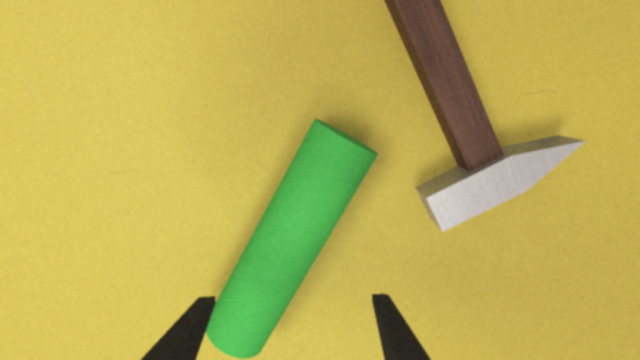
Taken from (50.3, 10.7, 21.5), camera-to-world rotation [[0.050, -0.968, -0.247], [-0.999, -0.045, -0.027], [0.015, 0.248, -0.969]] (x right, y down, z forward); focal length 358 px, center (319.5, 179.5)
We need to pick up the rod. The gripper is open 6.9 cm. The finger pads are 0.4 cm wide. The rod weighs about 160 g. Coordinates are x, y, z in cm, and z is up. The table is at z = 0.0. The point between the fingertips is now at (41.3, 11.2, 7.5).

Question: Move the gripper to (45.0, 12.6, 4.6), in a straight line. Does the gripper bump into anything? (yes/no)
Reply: no

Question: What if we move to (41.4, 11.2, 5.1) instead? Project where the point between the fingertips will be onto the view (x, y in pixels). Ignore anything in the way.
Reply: (296, 269)

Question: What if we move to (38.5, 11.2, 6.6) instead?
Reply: (293, 340)

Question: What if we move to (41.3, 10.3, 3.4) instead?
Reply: (314, 256)

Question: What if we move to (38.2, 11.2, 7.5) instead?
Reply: (291, 357)
